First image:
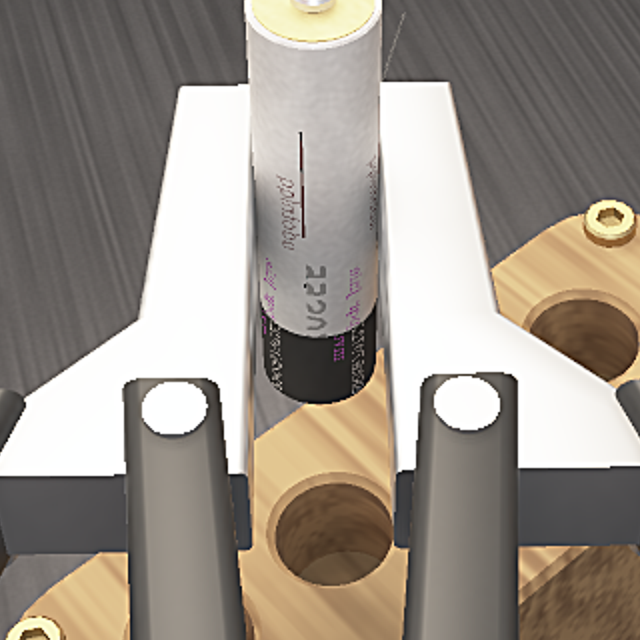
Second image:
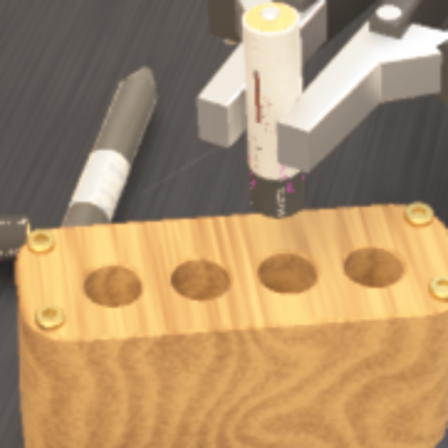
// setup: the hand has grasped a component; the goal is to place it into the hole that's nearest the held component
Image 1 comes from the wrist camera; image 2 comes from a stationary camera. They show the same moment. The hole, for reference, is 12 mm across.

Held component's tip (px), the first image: (319, 361)
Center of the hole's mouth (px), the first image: (333, 528)
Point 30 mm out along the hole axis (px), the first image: (300, 338)
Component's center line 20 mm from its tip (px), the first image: (317, 215)
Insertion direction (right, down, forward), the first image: [0.11, 0.73, 0.68]
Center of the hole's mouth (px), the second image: (287, 271)
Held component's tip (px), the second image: (278, 202)
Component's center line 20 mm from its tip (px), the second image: (274, 121)
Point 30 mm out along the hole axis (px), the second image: (294, 158)
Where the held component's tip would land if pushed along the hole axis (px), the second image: (273, 281)
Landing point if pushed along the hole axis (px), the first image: (341, 492)
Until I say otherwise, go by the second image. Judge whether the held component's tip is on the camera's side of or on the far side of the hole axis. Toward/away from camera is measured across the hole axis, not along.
Camera's side
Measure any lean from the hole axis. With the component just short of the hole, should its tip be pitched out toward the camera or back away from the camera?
Back away from the camera
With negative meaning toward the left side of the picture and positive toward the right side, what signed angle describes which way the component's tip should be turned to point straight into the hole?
-5°
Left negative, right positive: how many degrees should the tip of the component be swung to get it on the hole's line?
-5°
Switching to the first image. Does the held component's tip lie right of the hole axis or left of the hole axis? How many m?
0.0014 m right
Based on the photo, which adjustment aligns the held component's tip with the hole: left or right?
Left
